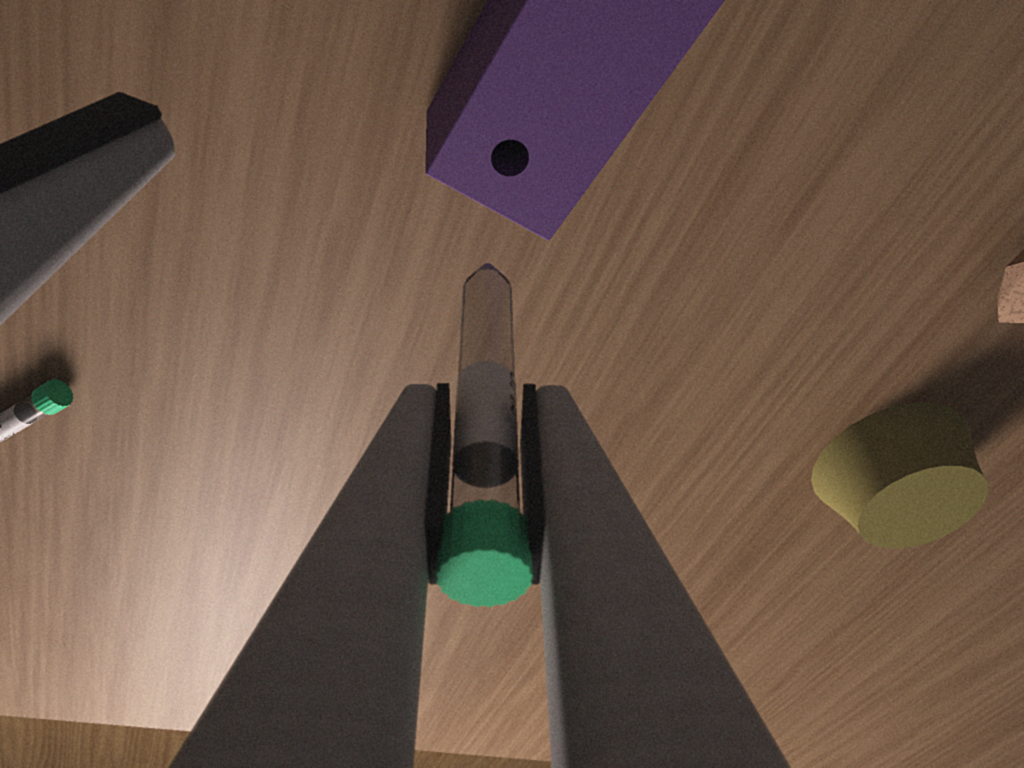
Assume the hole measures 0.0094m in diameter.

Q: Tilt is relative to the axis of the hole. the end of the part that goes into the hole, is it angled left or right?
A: right
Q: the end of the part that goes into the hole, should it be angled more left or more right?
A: left
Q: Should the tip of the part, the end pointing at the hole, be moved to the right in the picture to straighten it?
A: No
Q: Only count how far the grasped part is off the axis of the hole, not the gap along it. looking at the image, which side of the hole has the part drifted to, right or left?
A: left
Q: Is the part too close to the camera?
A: Yes.
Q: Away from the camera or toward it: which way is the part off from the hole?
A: toward
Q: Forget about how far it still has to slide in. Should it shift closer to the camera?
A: No
